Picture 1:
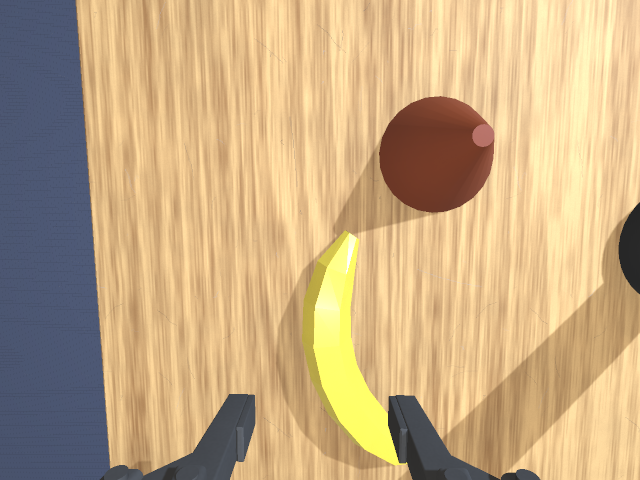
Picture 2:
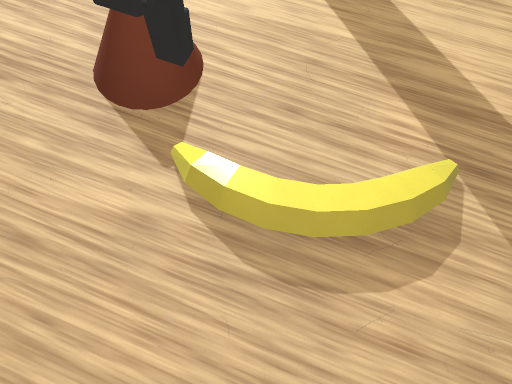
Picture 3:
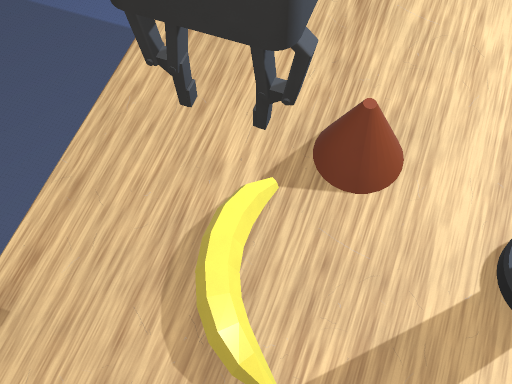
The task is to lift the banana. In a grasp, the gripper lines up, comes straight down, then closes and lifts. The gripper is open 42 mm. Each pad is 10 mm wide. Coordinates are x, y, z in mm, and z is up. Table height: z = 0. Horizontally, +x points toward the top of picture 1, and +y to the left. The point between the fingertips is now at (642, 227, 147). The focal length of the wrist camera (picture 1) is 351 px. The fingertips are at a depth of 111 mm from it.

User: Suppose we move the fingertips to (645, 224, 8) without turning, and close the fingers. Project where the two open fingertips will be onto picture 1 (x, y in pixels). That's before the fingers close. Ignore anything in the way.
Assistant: (295, 291) and (355, 291)

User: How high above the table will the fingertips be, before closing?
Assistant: 8 mm

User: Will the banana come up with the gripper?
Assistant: Yes.

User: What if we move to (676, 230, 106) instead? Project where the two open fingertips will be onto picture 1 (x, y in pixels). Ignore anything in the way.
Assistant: (263, 276) and (362, 277)

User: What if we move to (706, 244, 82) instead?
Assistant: (242, 206) and (328, 206)

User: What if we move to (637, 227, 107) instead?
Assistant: (273, 368) and (370, 368)

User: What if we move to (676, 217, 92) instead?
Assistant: (296, 271) and (388, 271)

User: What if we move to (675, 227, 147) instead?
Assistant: (253, 308) and (390, 309)

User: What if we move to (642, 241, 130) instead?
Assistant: (223, 382) and (339, 383)

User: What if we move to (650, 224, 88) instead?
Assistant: (284, 322) and (371, 323)

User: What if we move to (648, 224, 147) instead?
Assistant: (263, 392) and (397, 393)
